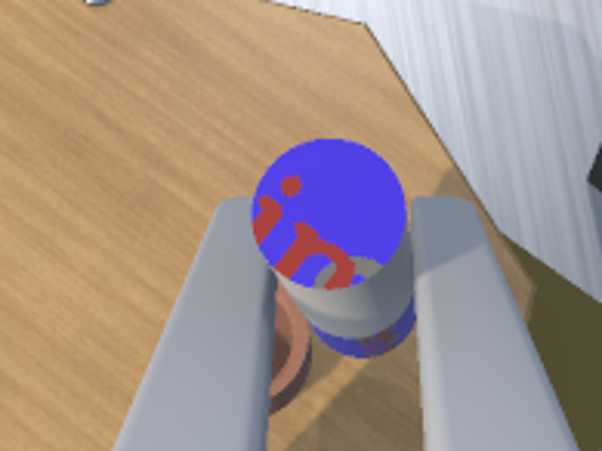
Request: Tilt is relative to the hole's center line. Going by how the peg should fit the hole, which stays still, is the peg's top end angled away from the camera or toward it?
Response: The top end is angled 6 degrees toward the camera.

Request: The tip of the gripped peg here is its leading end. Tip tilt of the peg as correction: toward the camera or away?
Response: As correction, the tip should be tilted 6° toward the camera.

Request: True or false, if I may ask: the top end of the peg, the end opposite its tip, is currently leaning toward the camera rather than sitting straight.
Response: True

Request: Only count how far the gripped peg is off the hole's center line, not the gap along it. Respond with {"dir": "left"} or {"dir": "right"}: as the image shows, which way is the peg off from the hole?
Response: {"dir": "right"}

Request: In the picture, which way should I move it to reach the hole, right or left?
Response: left

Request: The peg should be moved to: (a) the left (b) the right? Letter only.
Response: a

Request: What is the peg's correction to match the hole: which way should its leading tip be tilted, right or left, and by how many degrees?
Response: Left, 5 degrees
